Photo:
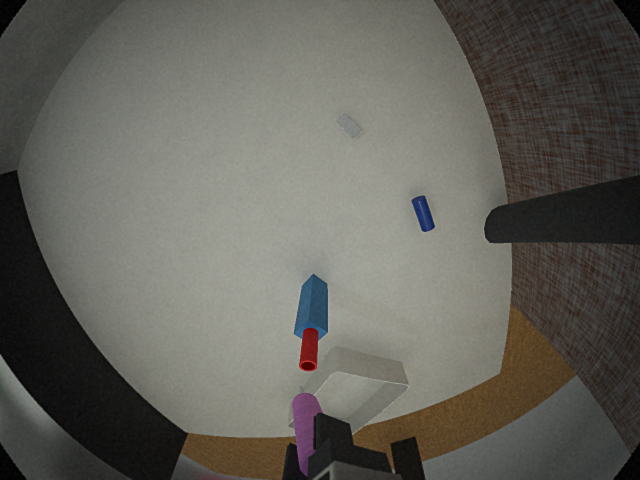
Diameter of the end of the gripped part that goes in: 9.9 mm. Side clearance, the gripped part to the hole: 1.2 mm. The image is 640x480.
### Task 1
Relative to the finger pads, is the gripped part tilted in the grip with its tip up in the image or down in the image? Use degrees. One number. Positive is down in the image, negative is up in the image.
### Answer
18

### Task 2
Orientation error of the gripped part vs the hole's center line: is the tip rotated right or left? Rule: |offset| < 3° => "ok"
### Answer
Left

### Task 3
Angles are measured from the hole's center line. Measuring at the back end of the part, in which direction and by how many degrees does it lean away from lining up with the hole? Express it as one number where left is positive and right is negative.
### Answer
-6°

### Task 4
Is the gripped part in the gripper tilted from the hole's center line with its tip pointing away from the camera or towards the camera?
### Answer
Away

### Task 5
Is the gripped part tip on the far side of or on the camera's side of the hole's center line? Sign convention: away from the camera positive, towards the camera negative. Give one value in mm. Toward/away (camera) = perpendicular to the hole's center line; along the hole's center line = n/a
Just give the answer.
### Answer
1
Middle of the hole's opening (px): (308, 366)
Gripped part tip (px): (300, 386)
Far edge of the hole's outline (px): (307, 370)
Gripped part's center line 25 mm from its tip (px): (303, 396)
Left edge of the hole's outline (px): (301, 365)
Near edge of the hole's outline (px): (308, 361)
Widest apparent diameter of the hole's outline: 14 px
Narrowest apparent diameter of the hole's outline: 8 px
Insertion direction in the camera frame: [0.02, -0.34, 0.94]
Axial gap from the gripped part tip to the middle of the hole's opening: 23 mm
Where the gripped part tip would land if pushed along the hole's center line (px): (302, 366)
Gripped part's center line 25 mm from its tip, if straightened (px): (298, 411)
